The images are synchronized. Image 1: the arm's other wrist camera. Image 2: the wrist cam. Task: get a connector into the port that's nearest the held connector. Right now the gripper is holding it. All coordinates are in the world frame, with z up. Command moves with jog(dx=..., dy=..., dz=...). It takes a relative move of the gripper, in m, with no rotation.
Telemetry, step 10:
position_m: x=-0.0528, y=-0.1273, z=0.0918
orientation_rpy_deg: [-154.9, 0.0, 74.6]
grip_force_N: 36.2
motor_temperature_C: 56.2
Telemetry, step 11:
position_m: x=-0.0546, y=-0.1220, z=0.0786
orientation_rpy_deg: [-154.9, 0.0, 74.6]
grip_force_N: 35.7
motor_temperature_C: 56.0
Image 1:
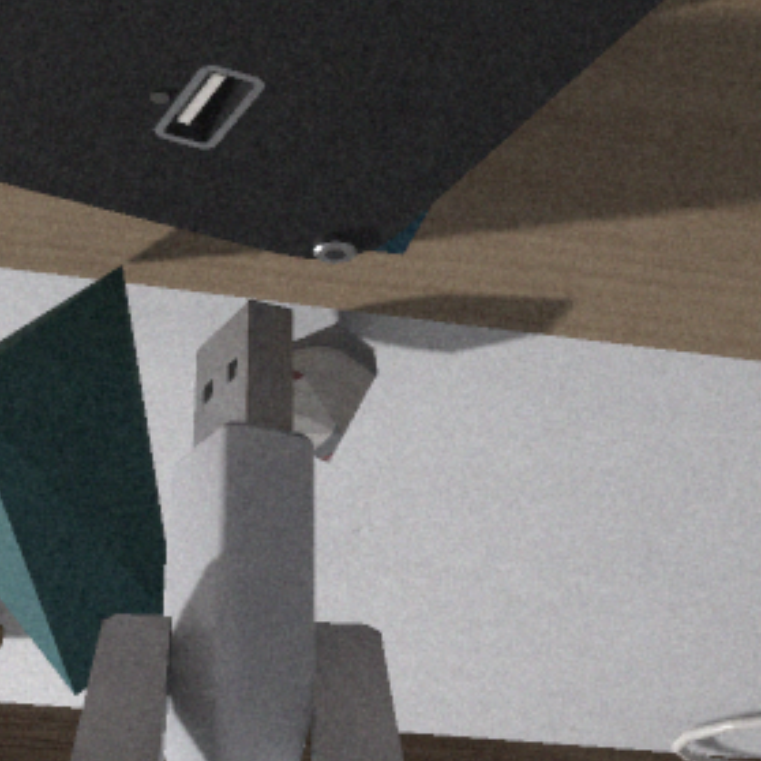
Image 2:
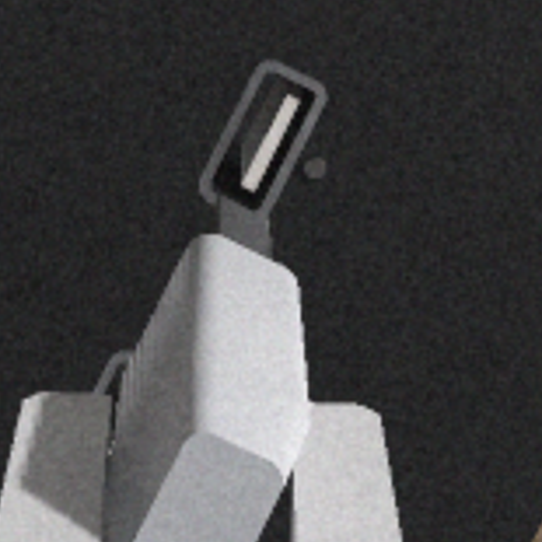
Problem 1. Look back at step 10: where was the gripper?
x=-0.0528, y=-0.1273, z=0.0918
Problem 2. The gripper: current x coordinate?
-0.0546 m
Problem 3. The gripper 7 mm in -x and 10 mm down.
jog(dx=-0.0070, dy=0.0000, dz=-0.0100)
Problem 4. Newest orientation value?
[-154.9, 0.0, 74.6]
